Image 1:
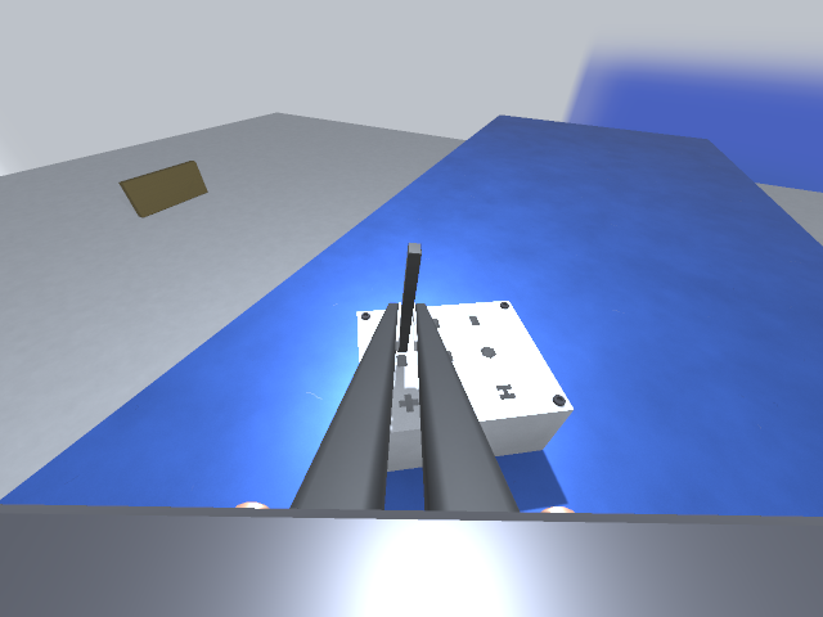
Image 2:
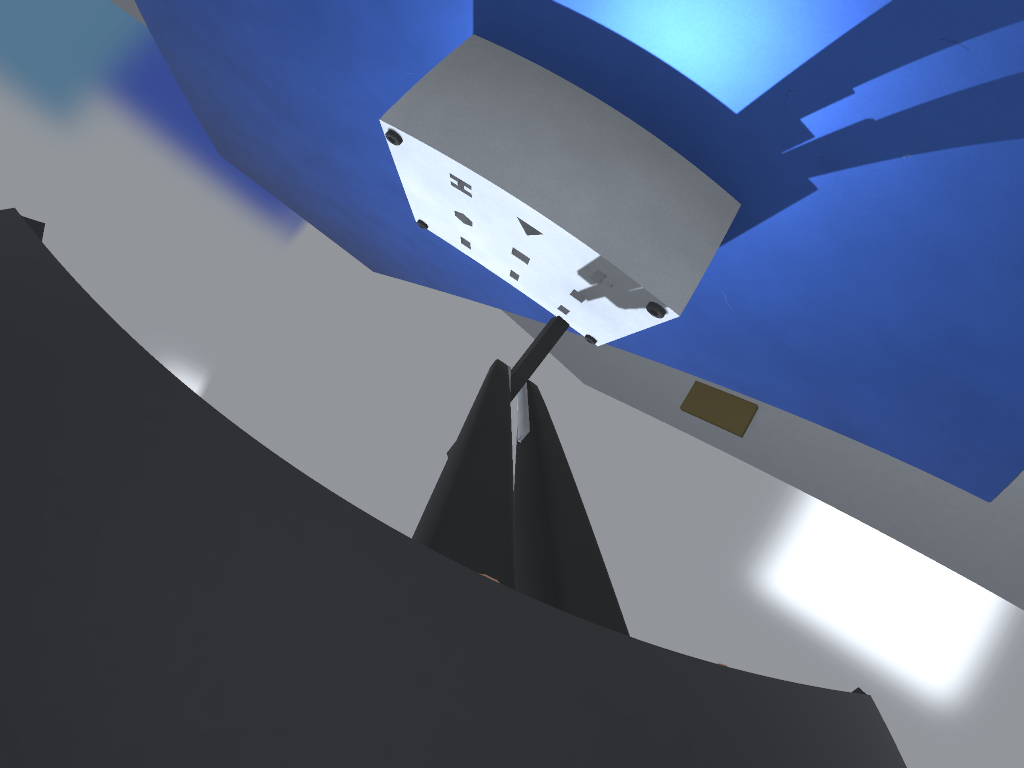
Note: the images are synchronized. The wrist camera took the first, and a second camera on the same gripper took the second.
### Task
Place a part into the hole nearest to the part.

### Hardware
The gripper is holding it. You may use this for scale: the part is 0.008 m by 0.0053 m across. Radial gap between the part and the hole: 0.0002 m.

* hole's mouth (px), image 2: (578, 296)
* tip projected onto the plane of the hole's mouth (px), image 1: (401, 360)
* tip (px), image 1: (402, 347)
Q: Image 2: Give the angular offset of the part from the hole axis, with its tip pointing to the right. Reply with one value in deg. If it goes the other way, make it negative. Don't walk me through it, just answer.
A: 3
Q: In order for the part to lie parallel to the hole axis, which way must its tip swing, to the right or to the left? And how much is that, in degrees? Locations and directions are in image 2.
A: left, 3 deg
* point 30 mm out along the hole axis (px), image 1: (403, 322)
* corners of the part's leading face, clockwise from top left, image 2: (552, 317), (559, 314), (570, 324), (562, 326)
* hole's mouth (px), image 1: (401, 360)
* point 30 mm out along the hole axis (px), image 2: (532, 362)
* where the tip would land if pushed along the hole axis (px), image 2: (578, 296)
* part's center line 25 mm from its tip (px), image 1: (406, 314)
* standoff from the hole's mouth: 11.4 mm
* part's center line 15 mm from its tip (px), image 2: (536, 353)
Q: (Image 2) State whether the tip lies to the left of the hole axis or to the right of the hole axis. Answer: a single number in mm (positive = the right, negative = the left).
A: 0.0
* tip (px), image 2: (561, 320)
